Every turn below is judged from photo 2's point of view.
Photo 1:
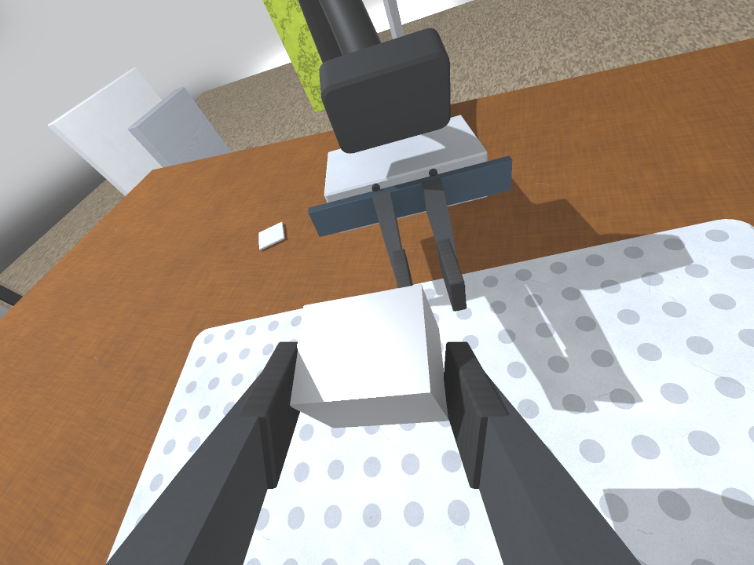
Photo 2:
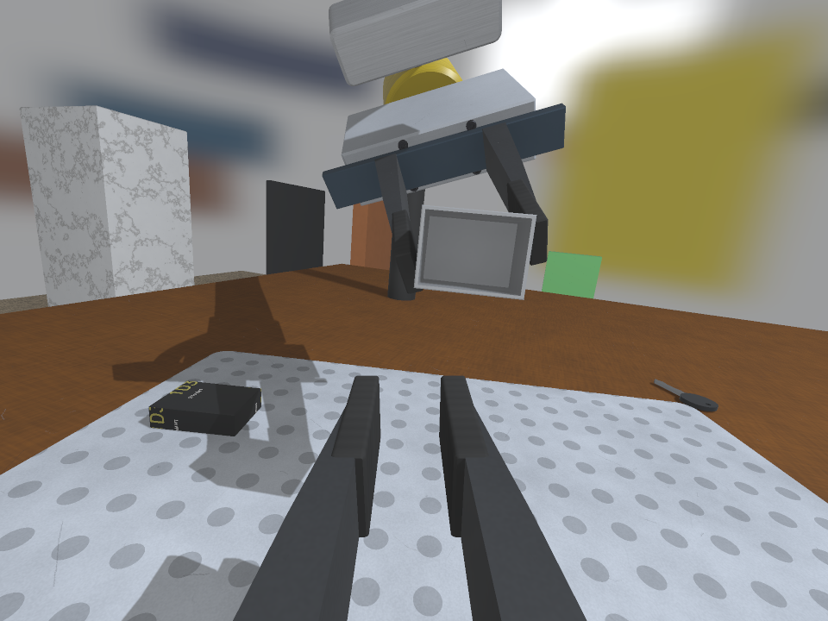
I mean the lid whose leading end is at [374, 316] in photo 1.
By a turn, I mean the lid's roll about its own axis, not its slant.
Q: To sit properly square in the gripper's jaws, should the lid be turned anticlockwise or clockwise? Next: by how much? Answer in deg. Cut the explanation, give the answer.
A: Anticlockwise, 19°

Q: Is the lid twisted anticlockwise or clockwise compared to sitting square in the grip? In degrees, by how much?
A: Clockwise, 19°

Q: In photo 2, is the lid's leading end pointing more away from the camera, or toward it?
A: Toward
